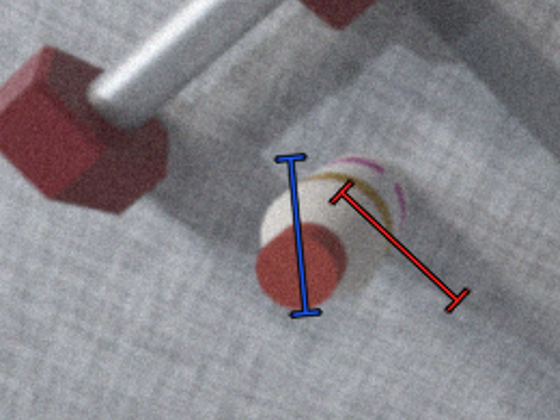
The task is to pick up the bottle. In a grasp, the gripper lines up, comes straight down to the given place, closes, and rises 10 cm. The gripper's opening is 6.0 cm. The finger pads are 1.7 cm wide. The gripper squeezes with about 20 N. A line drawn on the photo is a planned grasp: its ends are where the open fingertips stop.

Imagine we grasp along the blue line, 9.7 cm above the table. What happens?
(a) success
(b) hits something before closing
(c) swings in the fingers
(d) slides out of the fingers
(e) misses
a
